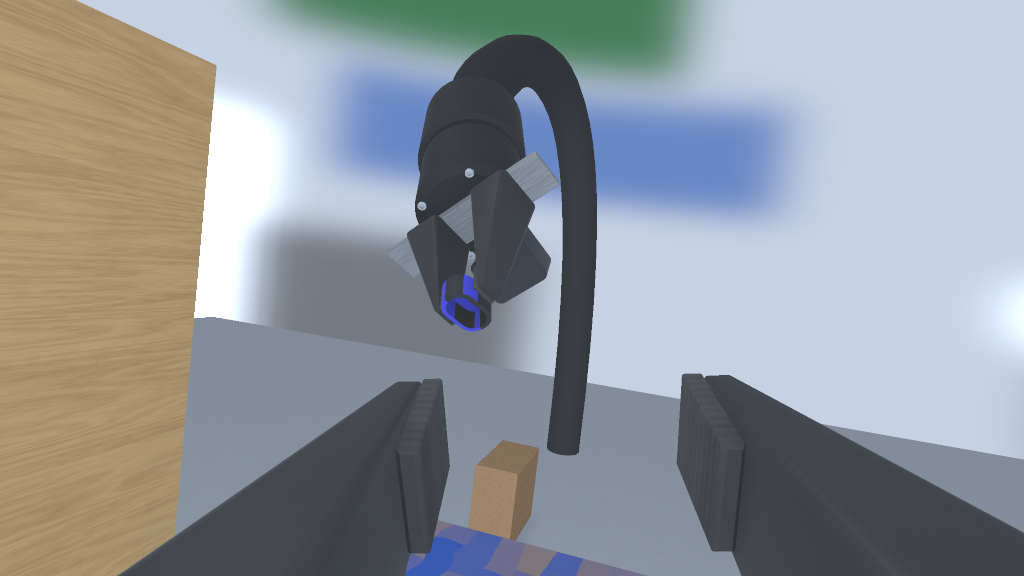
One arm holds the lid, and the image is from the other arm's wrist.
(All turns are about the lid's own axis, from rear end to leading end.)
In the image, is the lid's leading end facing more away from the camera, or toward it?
Toward

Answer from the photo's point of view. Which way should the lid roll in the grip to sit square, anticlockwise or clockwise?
Clockwise

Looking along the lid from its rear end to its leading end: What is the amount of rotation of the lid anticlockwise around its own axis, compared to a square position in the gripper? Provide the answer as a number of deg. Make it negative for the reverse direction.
-5
